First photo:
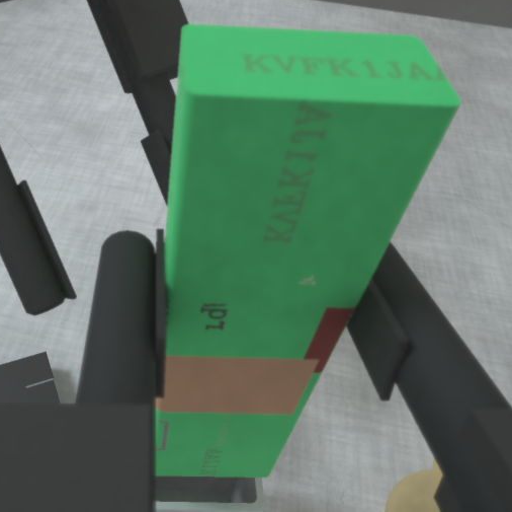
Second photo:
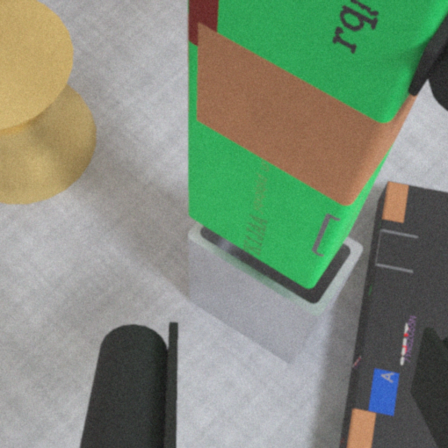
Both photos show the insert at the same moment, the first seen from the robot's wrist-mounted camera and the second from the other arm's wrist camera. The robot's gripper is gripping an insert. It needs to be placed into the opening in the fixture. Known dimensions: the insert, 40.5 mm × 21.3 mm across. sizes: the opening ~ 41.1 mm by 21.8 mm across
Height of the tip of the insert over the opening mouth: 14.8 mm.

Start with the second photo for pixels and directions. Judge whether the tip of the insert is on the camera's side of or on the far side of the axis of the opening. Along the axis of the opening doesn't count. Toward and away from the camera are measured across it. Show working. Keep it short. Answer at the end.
The second photo: tip at (267,222), opening at (275,241)
The first photo: tip at (208,445), opening at (197,470)
Let g be the gap along the axis, d the offset away from the second photo's camera, and s the offset to the right in the second photo
s ≈ -3.2 mm
In the second photo it looks 4.5 mm out along the axis: 0.44 g + 0.9 d + 0.02 s = 4.5
In the first photo it looks 8.9 mm out along the axis: 0.37 g - 0.73 d - 0.58 s = 8.9
Solving: g = 14.8 mm, d = -2.2 mm
Final answer: camera's side

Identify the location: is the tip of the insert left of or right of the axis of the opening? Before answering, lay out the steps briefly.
Tip at (267,222), opening at (275,241)
Gap along the axis ≈ 14.8 mm
Pushed straight in, it lands at (262,245)
Its miss has a component of 11.0 px left
Scale that way ≈ 3.38 px/mm
Offset = 11.0 / 3.38 = 3.3 mm
Final answer: left
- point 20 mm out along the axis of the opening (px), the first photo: (204,447)
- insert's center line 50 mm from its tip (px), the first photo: (228,371)
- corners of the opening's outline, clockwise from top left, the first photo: (141,439), (250,442), (257,503), (140,501)
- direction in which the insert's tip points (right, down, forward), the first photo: [-0.05, 0.68, 0.73]
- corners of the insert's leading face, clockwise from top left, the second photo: (227,158), (350,231), (310,291), (185,214)
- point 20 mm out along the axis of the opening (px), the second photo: (283,209)
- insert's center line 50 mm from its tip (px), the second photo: (293,113)
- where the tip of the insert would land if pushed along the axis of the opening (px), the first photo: (203,462)
